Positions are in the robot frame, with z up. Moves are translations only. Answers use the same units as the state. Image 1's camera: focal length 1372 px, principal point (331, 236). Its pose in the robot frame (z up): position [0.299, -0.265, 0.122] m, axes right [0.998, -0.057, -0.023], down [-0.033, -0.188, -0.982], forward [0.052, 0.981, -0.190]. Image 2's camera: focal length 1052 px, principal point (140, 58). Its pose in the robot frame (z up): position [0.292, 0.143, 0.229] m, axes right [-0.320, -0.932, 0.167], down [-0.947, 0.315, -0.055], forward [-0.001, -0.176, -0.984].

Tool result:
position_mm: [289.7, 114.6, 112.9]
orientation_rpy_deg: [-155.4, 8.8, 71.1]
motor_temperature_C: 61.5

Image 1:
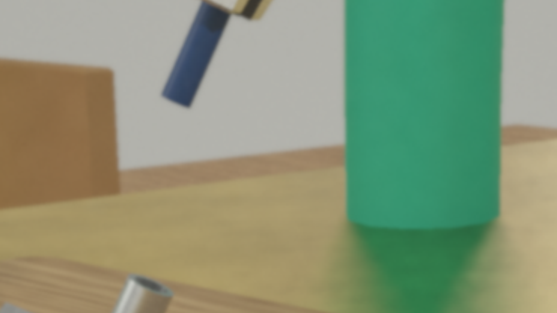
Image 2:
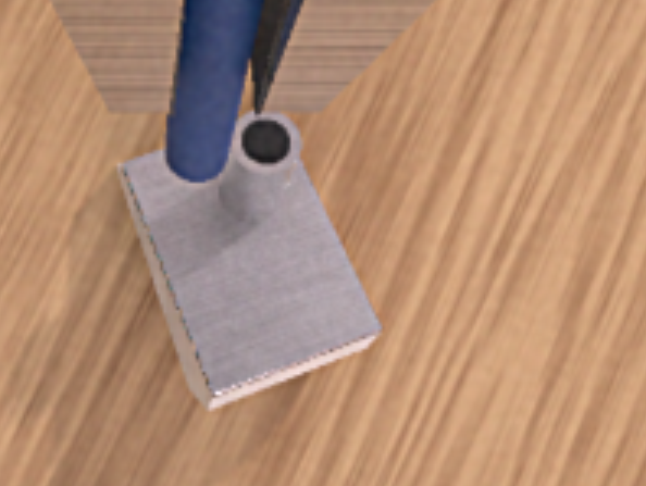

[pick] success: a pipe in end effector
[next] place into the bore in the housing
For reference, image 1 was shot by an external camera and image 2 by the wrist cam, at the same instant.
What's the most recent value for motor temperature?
61.5 C
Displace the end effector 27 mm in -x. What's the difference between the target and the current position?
[-27.0, 0.0, 0.0]
